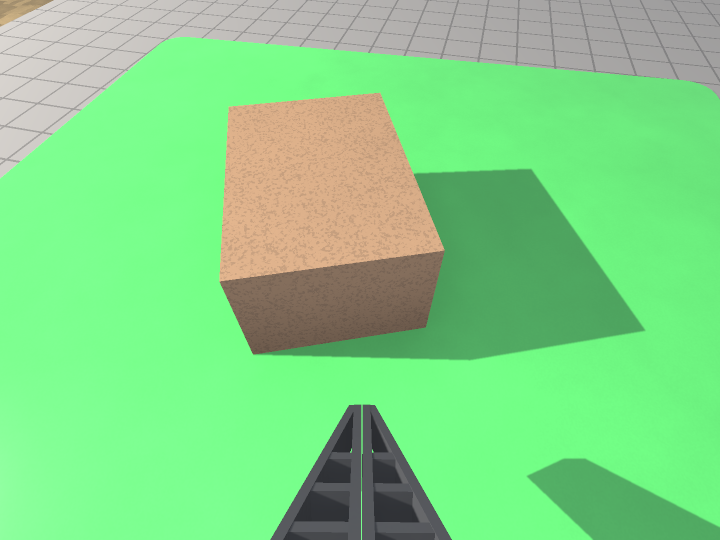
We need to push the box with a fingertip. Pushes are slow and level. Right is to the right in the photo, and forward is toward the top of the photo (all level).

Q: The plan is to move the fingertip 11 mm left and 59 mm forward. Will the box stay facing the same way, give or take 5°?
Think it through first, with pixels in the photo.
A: The push goes from (362, 420) to (330, 256).
In the photo, it goes mostly up.
The center of mass is at (322, 211). Projected to the push's height, it's at (320, 190).
The push's line passes through the center of mass.
Pushing up, through the center of mass, slides it with almost no turn.
Answer: Yes.

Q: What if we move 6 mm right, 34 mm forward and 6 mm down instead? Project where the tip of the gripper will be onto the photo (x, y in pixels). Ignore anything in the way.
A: (380, 323)

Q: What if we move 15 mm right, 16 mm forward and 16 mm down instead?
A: (407, 388)

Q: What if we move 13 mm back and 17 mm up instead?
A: (362, 457)
